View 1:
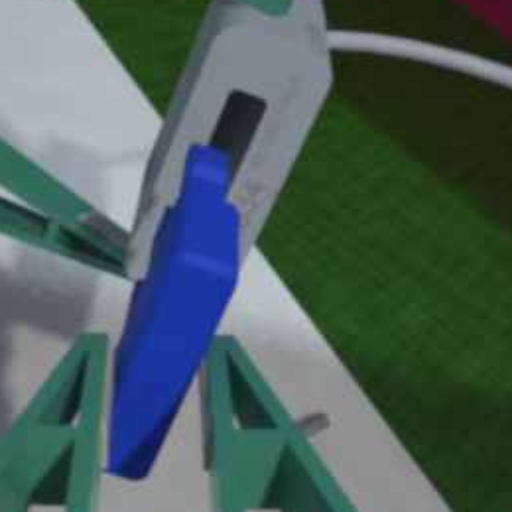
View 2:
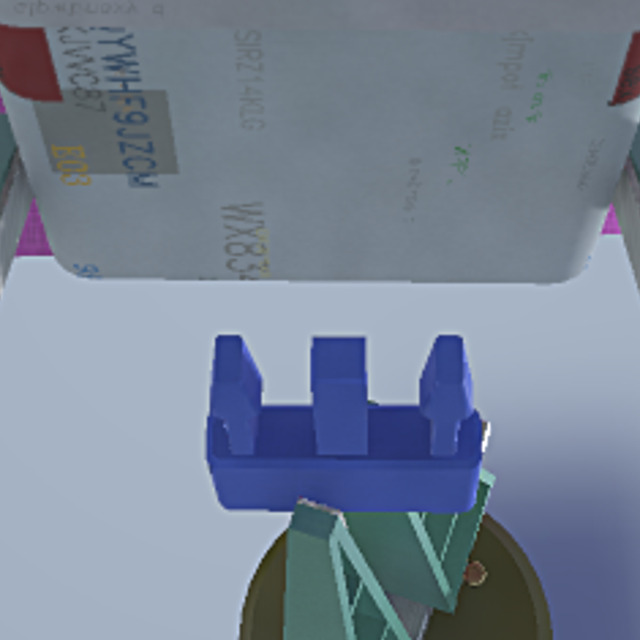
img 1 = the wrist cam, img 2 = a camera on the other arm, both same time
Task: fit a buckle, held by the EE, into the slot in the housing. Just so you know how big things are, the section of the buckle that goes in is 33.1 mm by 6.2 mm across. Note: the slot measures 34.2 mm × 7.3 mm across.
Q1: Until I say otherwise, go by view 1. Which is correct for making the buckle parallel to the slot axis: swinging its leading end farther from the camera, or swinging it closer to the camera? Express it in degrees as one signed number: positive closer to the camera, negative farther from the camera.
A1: +2
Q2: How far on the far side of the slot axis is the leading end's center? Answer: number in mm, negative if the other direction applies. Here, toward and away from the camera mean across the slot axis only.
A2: -3.4
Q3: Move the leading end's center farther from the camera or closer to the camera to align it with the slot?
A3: Farther
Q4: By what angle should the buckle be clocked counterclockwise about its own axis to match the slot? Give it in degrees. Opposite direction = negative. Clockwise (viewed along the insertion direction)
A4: 0
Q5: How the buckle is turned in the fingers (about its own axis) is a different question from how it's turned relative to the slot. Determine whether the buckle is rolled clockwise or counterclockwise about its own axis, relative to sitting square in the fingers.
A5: Clockwise
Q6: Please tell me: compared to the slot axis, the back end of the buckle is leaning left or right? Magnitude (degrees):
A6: 1° right
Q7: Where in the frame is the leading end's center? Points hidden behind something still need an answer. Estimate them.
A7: (177, 226)
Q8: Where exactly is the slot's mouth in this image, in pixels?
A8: (215, 175)
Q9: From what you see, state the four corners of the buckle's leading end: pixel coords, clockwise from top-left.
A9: (191, 141), (228, 154), (164, 305), (130, 293)
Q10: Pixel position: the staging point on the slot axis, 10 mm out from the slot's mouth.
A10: (212, 199)
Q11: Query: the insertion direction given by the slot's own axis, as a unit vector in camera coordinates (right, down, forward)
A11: [0.12, -0.57, 0.81]
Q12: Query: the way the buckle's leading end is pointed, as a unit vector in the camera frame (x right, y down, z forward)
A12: [0.10, -0.54, 0.83]
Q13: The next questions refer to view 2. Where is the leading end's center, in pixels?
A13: (338, 358)
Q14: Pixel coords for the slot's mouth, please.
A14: (324, 198)
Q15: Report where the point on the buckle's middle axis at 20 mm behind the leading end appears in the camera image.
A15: (342, 420)
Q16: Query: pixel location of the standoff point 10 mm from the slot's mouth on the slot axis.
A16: (323, 243)
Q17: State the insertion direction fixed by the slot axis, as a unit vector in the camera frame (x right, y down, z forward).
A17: [-0.01, -0.51, -0.86]
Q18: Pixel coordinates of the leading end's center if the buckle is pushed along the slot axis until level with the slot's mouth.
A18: (342, 249)
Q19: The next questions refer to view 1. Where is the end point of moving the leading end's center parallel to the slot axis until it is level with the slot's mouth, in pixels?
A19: (188, 155)
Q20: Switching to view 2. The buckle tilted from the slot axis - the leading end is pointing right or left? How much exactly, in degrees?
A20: 2° left
